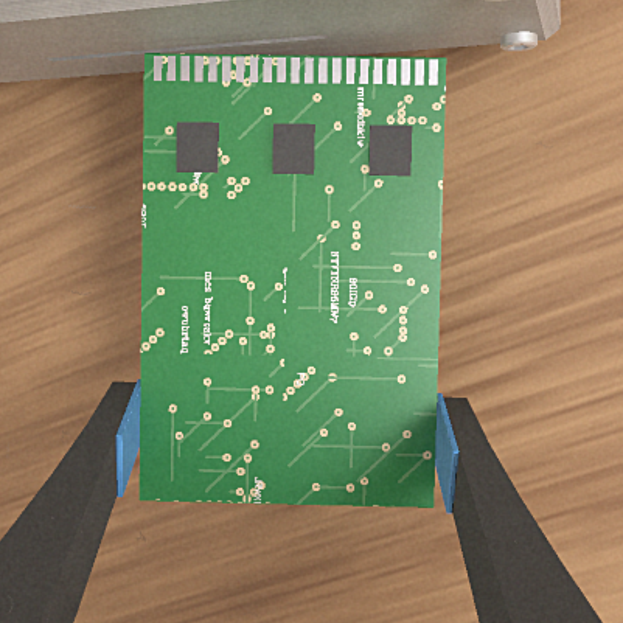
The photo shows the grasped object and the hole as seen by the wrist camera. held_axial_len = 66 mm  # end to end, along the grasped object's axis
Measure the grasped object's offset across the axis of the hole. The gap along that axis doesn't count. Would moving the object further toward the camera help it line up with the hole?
No

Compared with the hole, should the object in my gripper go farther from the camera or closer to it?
It should go farther from the camera.

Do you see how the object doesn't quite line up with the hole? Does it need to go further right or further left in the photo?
It needs to go further left.

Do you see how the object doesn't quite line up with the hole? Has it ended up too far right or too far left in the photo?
It's ended up too far right.

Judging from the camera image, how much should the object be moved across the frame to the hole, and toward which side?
16.5 mm toward the left

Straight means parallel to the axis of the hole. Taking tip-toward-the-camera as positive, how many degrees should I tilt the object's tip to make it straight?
-3 degrees

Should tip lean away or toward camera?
away

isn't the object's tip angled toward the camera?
yes
